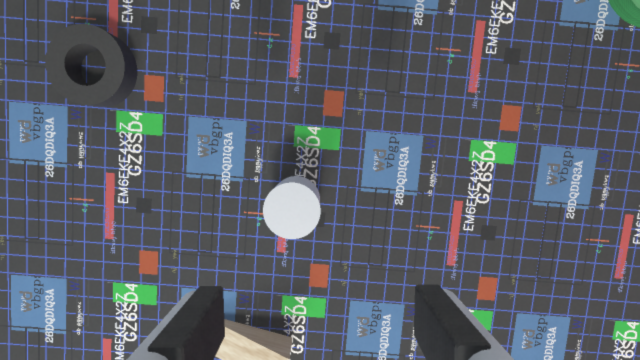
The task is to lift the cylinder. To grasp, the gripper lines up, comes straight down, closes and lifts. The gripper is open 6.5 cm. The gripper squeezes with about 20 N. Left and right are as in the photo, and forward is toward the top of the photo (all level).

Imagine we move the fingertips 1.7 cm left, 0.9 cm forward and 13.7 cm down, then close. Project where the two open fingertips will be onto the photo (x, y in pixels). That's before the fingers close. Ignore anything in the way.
(251, 210) and (339, 210)

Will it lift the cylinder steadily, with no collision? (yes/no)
yes
